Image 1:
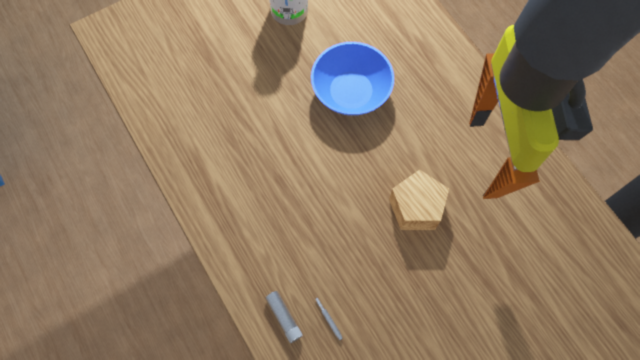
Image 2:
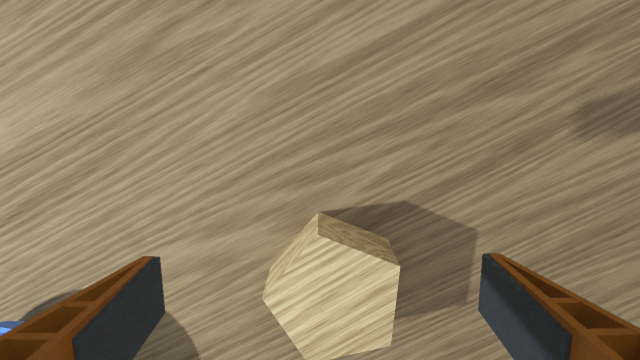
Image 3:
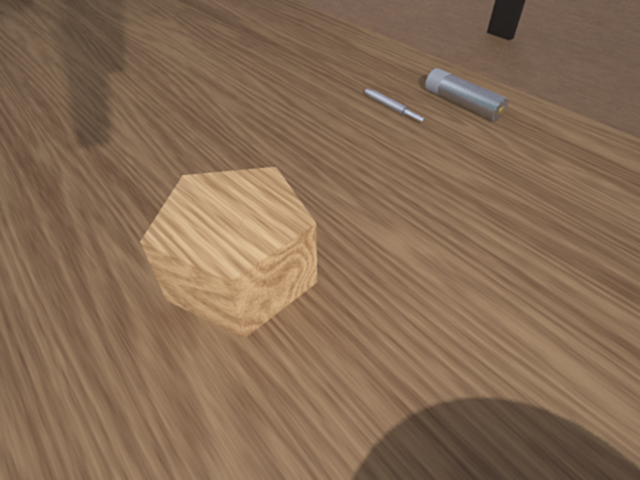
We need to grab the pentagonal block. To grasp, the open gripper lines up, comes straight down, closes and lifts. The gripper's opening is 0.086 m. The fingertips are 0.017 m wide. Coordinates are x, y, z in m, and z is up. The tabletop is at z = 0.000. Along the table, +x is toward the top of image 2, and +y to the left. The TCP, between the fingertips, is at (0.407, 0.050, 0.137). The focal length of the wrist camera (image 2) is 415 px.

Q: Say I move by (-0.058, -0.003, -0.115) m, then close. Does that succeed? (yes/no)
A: yes

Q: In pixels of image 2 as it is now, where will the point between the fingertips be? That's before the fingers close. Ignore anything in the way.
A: (326, 286)

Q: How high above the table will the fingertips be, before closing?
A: 0.022 m

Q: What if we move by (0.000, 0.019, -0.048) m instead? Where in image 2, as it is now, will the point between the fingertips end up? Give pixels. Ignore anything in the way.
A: (272, 226)

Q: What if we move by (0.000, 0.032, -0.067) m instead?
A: (245, 212)

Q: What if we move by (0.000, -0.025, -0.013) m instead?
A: (404, 263)
